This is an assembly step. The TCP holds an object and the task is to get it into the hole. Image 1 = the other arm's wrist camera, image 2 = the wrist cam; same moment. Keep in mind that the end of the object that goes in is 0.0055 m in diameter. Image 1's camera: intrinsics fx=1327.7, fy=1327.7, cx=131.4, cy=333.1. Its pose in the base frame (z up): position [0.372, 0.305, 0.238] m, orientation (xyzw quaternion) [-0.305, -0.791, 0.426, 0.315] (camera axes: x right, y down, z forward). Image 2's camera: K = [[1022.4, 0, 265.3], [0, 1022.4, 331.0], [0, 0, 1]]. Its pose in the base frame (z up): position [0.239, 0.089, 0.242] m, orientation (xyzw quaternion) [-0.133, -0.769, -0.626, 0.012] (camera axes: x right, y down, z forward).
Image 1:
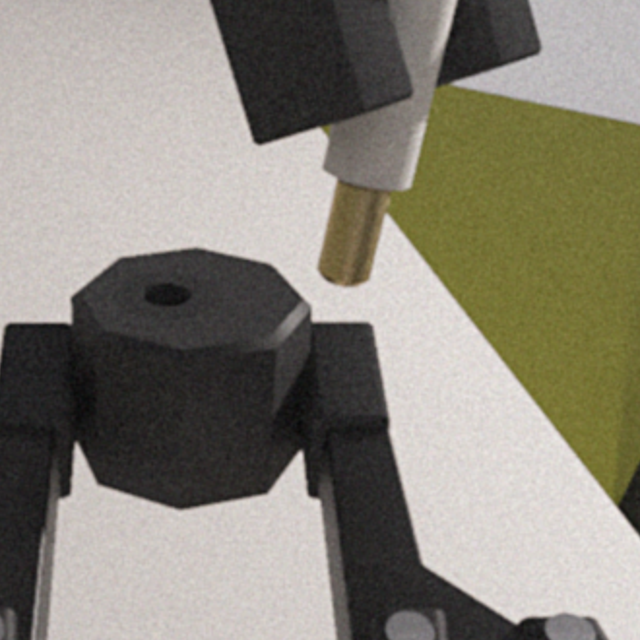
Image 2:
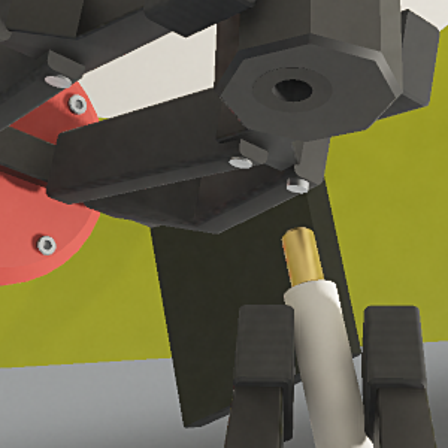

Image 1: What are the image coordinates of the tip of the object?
[341, 281]

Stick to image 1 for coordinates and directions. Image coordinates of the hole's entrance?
[166, 295]

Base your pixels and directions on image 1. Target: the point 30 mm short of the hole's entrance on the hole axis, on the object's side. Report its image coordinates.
[170, 44]

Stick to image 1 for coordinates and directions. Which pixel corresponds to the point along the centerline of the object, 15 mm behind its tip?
[375, 136]

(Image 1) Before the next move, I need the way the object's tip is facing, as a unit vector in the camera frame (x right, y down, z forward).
[-0.16, 0.92, 0.36]

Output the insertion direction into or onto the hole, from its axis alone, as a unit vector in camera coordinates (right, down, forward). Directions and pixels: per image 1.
[0.00, 0.88, 0.48]

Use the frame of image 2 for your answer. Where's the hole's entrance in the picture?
[292, 90]

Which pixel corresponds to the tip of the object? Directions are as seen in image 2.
[296, 232]

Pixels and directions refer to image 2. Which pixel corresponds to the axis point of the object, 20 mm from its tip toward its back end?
[320, 341]

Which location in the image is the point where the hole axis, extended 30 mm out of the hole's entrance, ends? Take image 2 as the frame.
[289, 275]

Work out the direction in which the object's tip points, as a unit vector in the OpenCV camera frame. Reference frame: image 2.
[-0.19, -0.92, 0.34]

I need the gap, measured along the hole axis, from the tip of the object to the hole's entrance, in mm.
11.3 mm

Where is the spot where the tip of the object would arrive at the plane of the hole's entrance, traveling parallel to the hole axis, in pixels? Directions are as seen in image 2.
[297, 173]

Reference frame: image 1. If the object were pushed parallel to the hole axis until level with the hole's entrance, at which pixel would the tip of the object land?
[333, 377]

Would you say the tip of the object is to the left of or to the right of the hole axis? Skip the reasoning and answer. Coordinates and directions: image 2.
right

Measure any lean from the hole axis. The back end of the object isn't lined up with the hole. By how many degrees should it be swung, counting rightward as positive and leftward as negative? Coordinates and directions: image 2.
-12°

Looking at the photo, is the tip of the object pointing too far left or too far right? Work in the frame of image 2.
It's pointing too far left.

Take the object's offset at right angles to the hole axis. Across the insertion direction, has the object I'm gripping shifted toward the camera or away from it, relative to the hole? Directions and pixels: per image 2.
It has shifted away from the camera.

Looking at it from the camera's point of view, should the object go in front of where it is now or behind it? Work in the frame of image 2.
front
